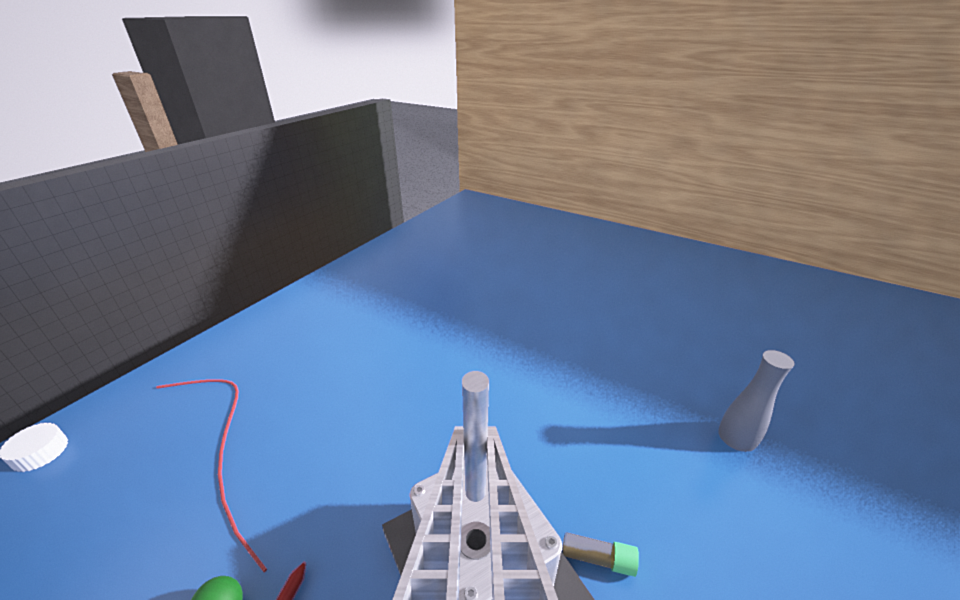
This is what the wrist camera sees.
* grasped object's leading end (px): (475, 491)
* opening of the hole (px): (476, 539)
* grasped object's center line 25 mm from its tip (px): (475, 458)
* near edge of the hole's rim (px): (476, 550)
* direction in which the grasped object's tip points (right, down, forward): [0.00, 0.77, 0.64]
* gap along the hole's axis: 0.0449 m
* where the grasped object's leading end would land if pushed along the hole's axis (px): (476, 547)
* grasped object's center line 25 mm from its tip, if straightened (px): (474, 452)
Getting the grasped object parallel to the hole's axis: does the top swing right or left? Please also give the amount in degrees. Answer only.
0°
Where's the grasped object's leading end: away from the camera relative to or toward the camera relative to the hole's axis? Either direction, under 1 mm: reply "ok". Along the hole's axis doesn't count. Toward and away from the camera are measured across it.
toward
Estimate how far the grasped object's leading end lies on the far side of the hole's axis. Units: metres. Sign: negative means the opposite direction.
-0.0038
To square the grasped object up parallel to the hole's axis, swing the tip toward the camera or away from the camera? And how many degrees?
5° toward
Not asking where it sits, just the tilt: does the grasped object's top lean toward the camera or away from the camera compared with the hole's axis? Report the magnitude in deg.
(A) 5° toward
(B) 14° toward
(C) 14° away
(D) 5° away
A
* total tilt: 5°
